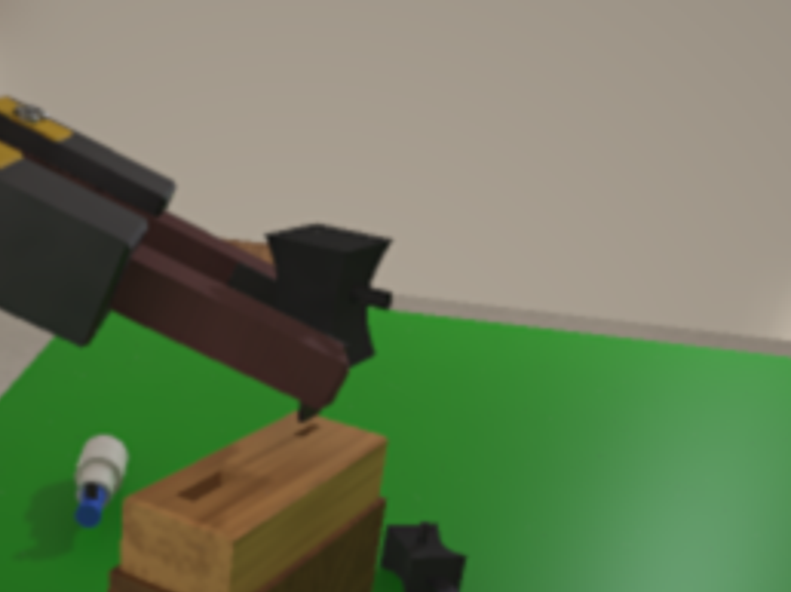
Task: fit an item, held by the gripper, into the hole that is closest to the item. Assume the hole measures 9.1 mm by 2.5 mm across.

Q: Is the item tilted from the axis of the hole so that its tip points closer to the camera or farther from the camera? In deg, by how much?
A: 0 degrees

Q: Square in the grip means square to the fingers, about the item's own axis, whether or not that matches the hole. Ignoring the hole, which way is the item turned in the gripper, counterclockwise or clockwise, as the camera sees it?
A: It's turned clockwise in the gripper.

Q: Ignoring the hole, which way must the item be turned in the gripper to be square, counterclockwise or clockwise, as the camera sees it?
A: It must be turned counterclockwise in the gripper.

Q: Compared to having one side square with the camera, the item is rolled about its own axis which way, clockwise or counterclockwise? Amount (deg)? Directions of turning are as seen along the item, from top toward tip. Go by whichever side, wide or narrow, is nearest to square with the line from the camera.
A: Can't tell exactly from this view: somewhere between 37 degrees clockwise and 3 degrees counterclockwise. I'd look again from closer, or from another side.

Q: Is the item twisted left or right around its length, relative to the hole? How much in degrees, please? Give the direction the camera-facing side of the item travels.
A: Hard to tell from this view: probably between 31 degrees left and 9 degrees right. I'd look again from closer, or from another side.

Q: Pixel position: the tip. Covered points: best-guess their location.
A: x=308, y=418

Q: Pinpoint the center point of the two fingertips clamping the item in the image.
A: x=335, y=351

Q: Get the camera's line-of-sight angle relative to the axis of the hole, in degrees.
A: 69 degrees

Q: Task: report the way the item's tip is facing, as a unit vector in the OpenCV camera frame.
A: [-0.11, 0.90, 0.42]

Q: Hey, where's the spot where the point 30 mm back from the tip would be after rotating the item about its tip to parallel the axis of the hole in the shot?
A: x=325, y=284

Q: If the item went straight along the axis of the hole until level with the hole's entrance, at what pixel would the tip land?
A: x=306, y=430
